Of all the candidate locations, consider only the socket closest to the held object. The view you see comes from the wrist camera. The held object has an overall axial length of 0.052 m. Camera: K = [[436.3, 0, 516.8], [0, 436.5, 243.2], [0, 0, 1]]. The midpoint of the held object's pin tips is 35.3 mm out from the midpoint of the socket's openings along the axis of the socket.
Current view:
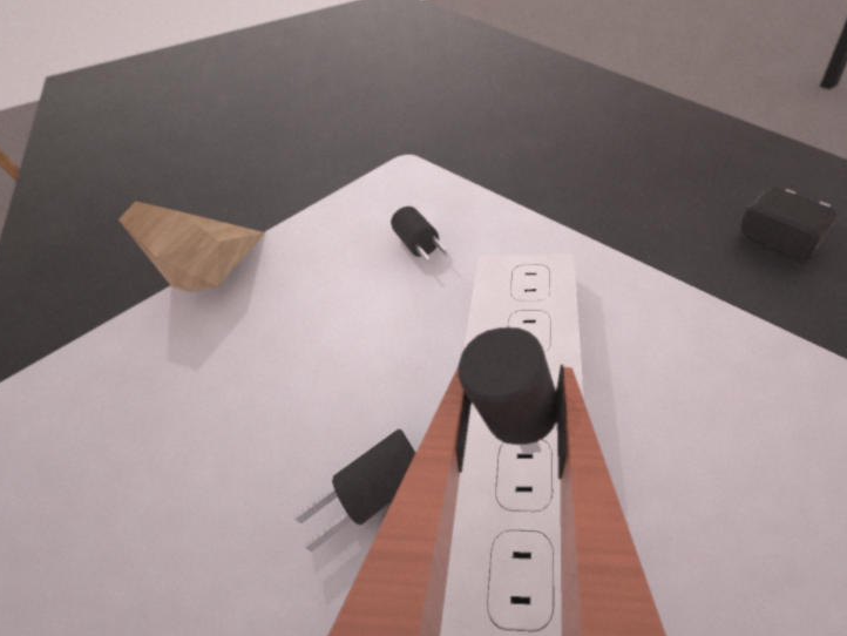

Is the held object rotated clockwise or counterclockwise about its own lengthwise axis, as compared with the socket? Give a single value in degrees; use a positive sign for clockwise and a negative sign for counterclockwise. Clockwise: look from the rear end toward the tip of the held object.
0
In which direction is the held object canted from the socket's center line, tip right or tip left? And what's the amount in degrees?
7° right
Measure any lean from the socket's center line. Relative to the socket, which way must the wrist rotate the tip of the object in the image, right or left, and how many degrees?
Left, 7 degrees
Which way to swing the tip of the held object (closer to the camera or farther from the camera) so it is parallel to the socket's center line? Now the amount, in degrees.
2° closer
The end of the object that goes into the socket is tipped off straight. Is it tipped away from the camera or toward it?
away
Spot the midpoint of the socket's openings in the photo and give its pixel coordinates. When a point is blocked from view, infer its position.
[524, 472]
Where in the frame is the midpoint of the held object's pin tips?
[532, 431]
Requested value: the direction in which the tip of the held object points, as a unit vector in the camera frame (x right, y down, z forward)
[0.20, 0.68, 0.71]
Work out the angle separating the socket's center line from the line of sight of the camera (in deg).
20
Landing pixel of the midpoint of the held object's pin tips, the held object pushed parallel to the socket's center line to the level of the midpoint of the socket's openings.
[537, 469]
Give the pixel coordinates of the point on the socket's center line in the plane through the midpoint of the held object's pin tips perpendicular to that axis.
[517, 435]
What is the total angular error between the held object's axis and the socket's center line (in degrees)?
7
